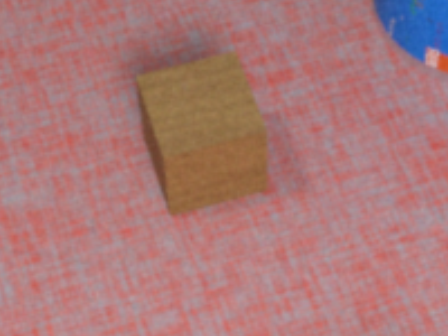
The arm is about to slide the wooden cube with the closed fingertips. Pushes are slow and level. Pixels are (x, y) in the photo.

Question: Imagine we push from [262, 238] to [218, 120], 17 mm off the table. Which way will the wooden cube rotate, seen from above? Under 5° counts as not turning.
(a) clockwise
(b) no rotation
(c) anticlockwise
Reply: c
